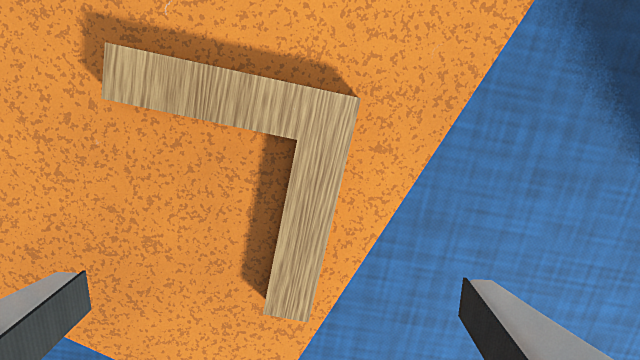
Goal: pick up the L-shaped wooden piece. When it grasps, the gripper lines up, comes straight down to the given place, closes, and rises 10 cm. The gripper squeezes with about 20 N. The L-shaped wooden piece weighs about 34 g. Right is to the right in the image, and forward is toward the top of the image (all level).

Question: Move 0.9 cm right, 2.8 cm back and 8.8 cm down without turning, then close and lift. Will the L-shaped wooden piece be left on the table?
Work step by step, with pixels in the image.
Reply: Open fingertips: [223, 245] and [408, 248]
Their height above the table: 0.5 cm
Way in: clear.
The fingers overlap it by 0.8 cm from their tips.
Width at the pads: 2.3 cm
Once gripped, the pads press on it about 5° from head-on.
Weight: about 34 g
Center of mass: [267, 161], 4.6 cm horizontally from the middle of where it's gripped
The pads can hold that.
Answer: No

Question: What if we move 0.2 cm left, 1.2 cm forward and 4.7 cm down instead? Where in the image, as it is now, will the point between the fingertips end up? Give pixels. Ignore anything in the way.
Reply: [285, 191]

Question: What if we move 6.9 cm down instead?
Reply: [294, 204]

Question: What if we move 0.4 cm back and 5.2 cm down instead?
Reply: [291, 228]
